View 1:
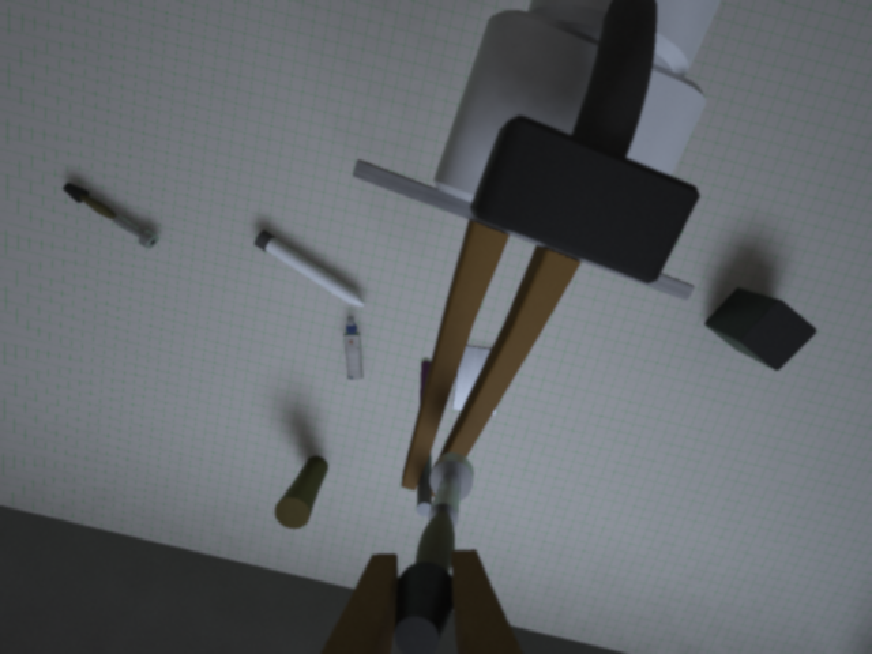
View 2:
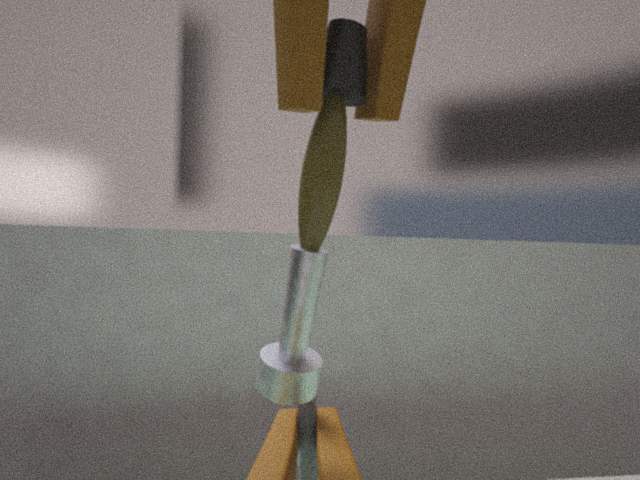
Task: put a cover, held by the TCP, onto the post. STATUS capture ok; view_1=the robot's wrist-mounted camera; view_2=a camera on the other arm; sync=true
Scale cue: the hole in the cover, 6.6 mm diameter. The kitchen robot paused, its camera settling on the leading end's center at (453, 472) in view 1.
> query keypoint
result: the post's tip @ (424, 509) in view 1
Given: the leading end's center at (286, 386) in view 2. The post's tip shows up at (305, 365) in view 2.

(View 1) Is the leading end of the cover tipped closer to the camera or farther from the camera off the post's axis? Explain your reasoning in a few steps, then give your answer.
Leading end at (453, 472)
50 mm back along its center line: (437, 544)
If it were straight, that would be at (462, 576)
The difference has a component of 29.8 px closer to the camera
At about 3.05 px/mm, that's 29.8 / 3.05 = 9.8 mm
Its rear end leans asin(9.8 / 50) = 11° that way, so its leading end points farther from the camera
So: farther
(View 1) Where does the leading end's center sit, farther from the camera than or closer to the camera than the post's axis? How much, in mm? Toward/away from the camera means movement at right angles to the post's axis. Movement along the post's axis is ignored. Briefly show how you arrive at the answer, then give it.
View 1: leading end at (453, 472), post at (424, 509)
View 2: leading end at (286, 386), post at (305, 365)
Let g be the gap along the axis, d the offset away from view 1's camera, and s the offset to the right in view 1
s ≈ 11.5 mm
In view 1 it looks -13.1 mm out along the axis: 0.6 g + 0.8 d - 0.04 s = -13.1
In view 2 it looks -4.9 mm out along the axis: 0.94 g + 0.32 d - 0.11 s = -4.9
Solving: g = 2.0 mm, d = -17.3 mm
So: closer, 17.3 mm
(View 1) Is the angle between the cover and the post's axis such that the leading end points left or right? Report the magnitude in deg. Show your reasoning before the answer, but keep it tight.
Leading end at (453, 472)
50 mm back along its center line: (437, 544)
If it were straight, that would be at (462, 576)
The difference has a component of 24.2 px left
At about 3.69 px/mm, that's 24.2 / 3.69 = 6.6 mm
Its rear end leans asin(6.6 / 50) = 8° that way, so its leading end points right
So: right, 8°
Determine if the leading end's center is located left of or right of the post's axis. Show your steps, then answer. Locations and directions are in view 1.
Leading end at (453, 472), post at (424, 509)
Gap along the axis ≈ 2.3 mm
Pushed straight on, it lands at (452, 469)
Its miss has a component of 29.9 px right
Scale that way ≈ 2.61 px/mm
Offset = 29.9 / 2.61 = 11.5 mm
So: right
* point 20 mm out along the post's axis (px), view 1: (423, 546)
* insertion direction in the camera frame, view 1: [-0.02, -0.27, 0.96]
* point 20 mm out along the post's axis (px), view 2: (304, 300)
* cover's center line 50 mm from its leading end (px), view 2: (320, 187)
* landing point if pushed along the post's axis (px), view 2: (286, 395)
